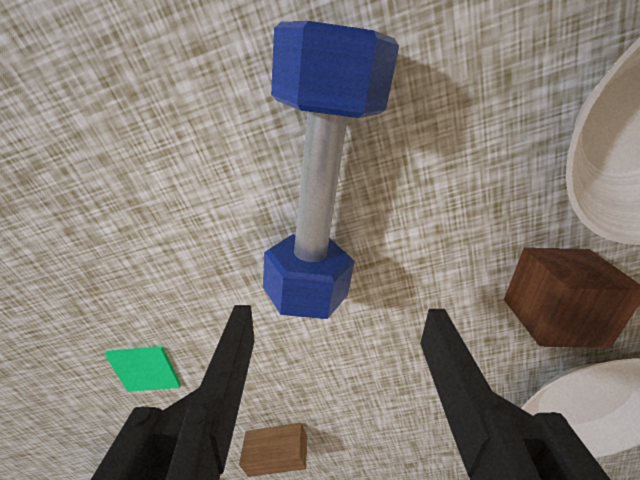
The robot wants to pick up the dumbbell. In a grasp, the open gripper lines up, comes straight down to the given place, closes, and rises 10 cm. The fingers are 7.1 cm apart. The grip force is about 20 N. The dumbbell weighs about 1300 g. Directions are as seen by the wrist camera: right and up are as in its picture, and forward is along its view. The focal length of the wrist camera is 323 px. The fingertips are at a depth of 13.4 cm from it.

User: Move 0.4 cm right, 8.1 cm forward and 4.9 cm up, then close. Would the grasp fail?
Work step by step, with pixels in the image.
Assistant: Open fingertips: [283, 218] and [390, 220]
Their height above the table: 3.7 cm
Way in: clear.
The fingers overlap it by 0.4 cm from their tips.
They meet a corner or a slope.
That's too steep for friction to hold.
Answer: Yes.
